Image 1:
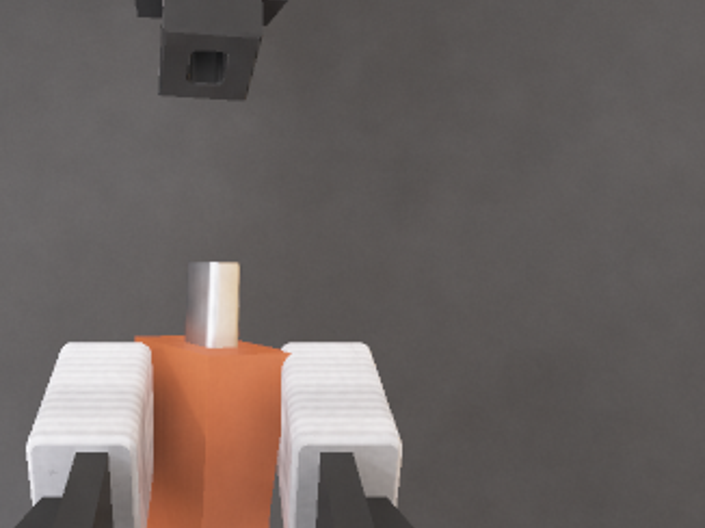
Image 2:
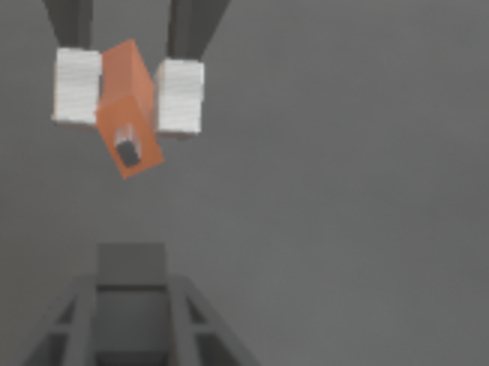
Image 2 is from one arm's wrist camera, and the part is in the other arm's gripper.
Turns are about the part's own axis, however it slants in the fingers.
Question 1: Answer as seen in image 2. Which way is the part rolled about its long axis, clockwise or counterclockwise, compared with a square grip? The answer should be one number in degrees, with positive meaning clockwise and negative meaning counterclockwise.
-31
